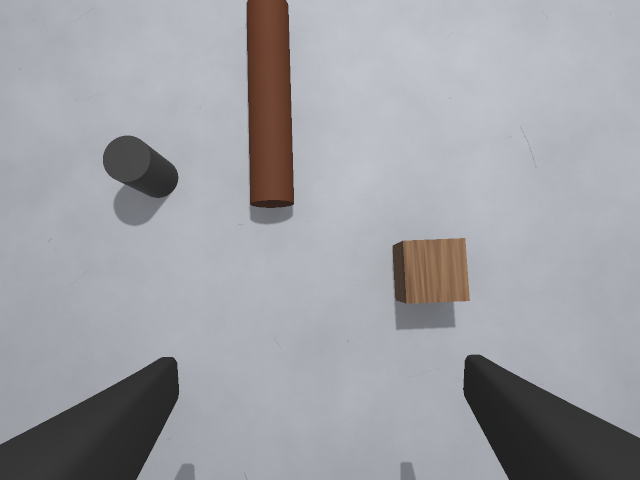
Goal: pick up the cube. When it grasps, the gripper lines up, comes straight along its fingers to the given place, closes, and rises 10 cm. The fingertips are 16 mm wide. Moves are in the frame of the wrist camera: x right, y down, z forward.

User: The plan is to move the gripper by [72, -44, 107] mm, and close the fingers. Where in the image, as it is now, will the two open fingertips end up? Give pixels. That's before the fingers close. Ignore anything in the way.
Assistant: [355, 248] and [521, 246]

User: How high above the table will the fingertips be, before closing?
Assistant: 28 mm

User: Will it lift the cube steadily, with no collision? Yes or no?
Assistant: Yes
